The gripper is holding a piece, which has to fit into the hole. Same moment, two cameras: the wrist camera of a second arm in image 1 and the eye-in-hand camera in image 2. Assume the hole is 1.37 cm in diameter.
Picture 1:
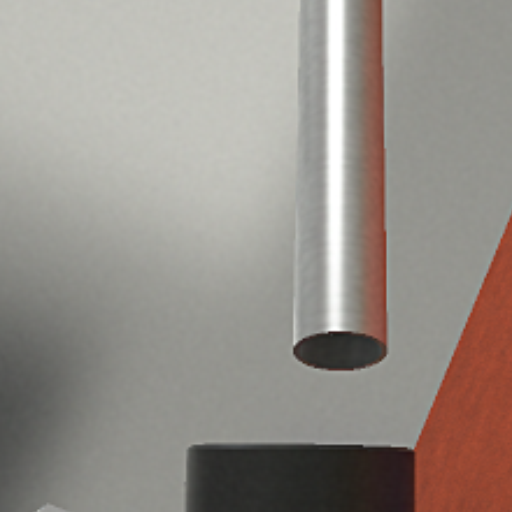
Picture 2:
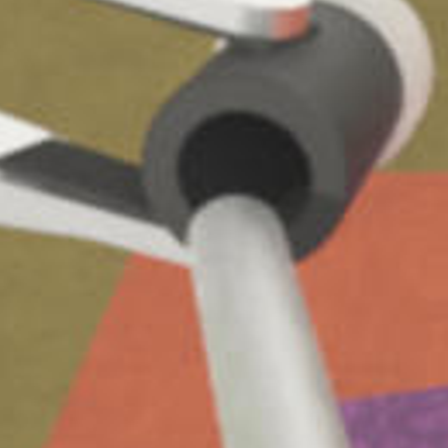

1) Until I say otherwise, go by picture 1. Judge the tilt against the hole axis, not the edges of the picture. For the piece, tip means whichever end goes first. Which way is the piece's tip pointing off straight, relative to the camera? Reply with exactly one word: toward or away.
toward
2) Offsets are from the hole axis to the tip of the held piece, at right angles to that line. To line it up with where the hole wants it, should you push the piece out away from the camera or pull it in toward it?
Pull in
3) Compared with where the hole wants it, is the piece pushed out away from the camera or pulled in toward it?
Pushed out
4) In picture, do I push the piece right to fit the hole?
No
